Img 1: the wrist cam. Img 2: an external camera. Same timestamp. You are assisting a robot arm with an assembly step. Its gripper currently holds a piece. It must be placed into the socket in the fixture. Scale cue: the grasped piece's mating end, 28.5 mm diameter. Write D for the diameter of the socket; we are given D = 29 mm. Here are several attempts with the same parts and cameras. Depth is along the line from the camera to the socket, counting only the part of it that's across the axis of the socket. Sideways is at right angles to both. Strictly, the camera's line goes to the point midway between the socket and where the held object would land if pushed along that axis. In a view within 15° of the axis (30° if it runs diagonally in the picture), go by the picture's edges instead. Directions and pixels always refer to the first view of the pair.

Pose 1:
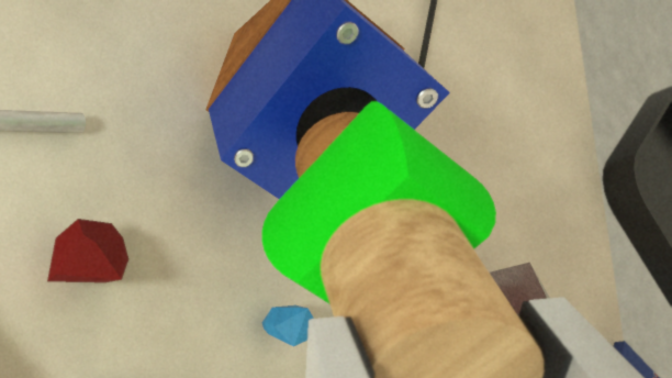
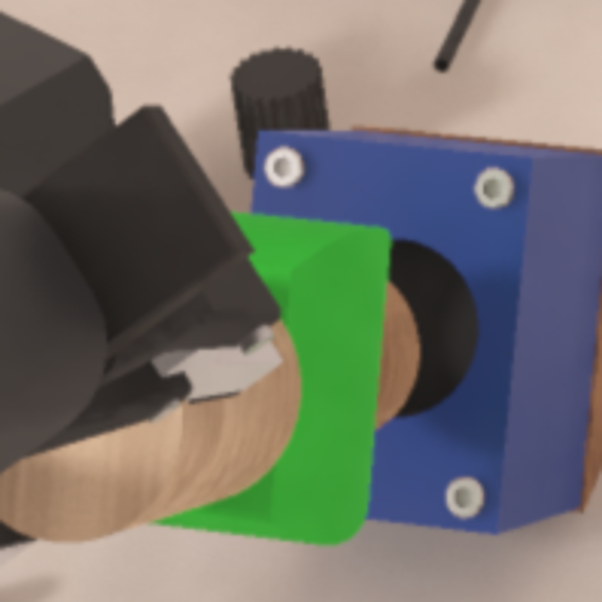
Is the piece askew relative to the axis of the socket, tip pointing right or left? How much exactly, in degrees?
Right, 2°
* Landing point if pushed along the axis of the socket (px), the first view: (327, 131)

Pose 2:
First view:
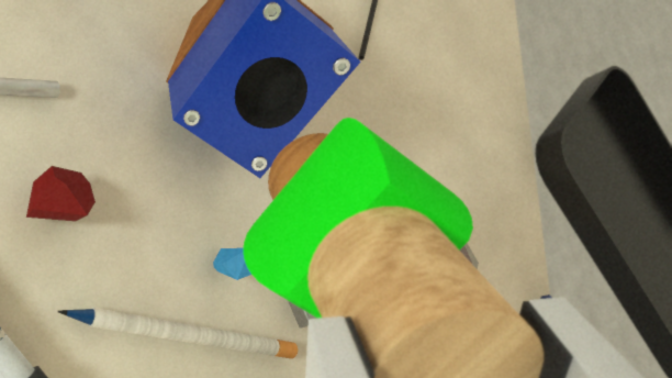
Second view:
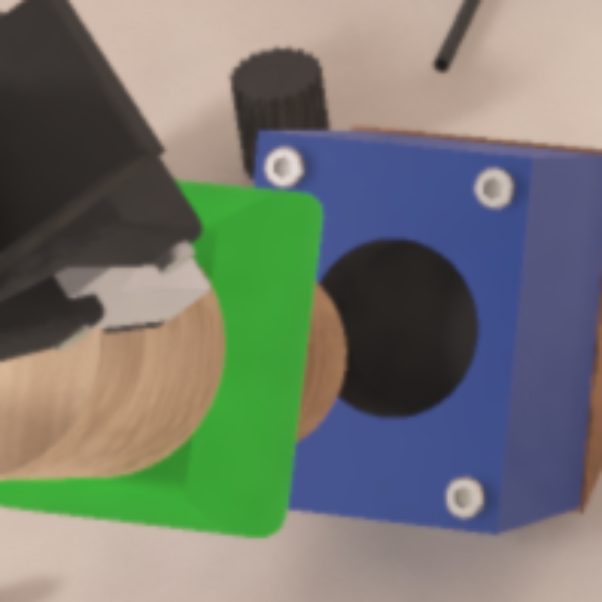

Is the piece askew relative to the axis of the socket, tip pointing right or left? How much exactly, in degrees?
Left, 4°
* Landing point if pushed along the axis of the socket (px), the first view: (274, 98)
